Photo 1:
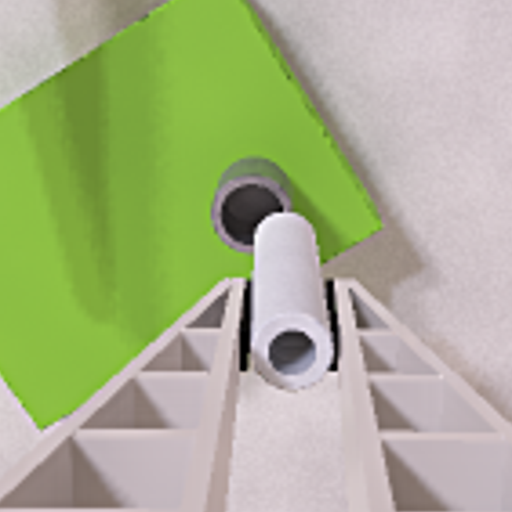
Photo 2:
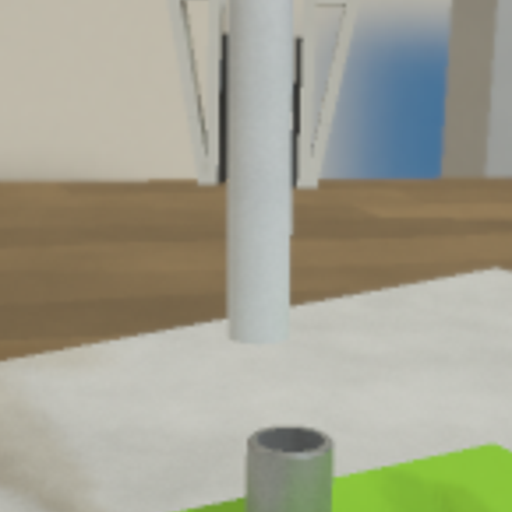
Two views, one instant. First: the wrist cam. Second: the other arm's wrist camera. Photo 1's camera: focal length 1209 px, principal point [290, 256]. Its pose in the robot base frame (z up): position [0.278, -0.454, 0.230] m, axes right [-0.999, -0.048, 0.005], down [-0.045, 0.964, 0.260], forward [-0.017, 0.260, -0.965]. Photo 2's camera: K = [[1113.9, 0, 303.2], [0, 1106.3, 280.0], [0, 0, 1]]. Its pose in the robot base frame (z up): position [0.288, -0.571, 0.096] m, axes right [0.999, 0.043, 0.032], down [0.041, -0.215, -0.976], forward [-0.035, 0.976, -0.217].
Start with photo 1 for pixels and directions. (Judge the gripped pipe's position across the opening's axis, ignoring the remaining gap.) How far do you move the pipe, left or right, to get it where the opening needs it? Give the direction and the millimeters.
5.5 mm left
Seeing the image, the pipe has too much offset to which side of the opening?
The right
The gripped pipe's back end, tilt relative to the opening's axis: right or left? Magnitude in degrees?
right, 1 degree
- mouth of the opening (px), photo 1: [252, 215]
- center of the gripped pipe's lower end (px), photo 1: [284, 241]
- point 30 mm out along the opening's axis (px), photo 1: [246, 262]
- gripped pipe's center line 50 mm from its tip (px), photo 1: [292, 349]
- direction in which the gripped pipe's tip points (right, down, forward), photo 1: [-0.02, -0.26, 0.97]
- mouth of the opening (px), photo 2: [290, 439]
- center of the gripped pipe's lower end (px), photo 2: [258, 336]
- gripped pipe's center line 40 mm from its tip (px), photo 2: [260, 70]
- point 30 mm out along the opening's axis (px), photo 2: [296, 251]
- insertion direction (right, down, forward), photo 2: [-0.03, 0.98, 0.22]
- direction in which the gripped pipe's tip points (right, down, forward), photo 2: [-0.02, 0.98, 0.22]
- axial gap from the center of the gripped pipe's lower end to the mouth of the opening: 16.5 mm
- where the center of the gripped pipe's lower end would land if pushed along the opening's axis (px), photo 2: [255, 437]
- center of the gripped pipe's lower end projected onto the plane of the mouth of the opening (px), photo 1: [284, 216]
